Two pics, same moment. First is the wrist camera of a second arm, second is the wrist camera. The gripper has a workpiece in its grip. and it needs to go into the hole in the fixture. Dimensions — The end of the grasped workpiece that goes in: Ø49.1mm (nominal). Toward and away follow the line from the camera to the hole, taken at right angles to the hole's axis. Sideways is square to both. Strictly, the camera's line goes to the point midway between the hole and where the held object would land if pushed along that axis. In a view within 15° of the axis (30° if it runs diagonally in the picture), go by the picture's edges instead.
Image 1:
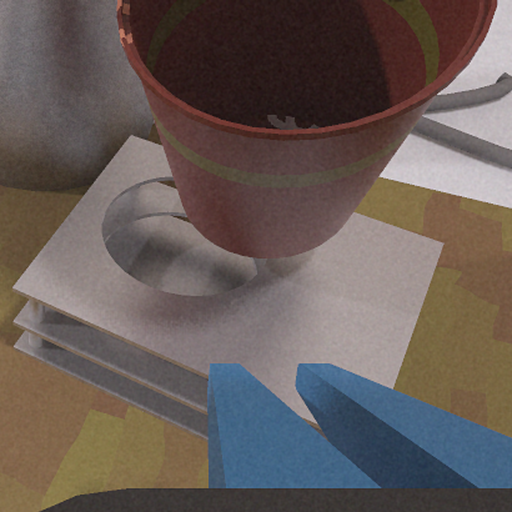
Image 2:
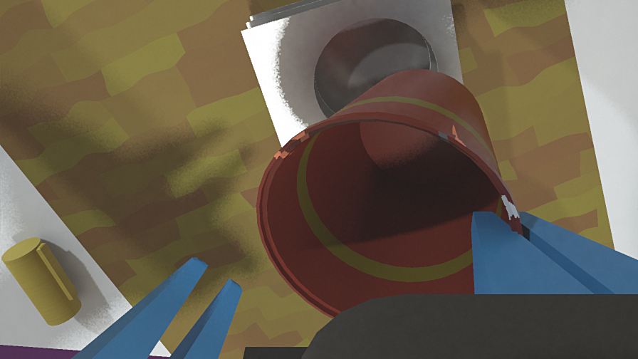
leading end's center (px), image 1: x=266, y=183
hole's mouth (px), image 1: x=185, y=232
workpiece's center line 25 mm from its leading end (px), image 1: x=274, y=131
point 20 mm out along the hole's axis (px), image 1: x=196, y=183
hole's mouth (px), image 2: x=376, y=82
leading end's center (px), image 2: x=419, y=130
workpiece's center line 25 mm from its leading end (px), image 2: x=408, y=159
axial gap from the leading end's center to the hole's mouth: 18.8 mm
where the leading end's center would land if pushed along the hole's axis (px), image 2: x=411, y=112
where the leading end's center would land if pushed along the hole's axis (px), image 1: x=251, y=229
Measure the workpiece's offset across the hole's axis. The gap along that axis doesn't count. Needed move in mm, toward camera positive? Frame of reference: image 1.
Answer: 7.9 mm
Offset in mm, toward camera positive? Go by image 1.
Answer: -7.9 mm
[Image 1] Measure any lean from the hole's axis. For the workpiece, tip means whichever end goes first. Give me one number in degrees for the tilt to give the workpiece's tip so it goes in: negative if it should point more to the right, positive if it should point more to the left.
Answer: +6°
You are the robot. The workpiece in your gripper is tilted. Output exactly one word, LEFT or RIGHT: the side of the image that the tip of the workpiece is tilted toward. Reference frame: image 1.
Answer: RIGHT
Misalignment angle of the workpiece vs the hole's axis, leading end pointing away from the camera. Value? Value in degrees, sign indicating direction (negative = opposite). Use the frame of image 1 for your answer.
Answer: 17
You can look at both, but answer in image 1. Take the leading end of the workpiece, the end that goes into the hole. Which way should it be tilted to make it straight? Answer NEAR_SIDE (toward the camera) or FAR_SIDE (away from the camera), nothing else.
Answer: NEAR_SIDE
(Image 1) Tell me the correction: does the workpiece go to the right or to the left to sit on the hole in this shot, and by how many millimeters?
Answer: To the left, 19.0 millimeters
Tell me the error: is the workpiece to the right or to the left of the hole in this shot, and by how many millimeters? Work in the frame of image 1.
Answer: To the right, 19.0 millimeters
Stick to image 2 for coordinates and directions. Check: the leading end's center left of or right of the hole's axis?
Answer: right
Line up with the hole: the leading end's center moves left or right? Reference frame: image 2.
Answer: left
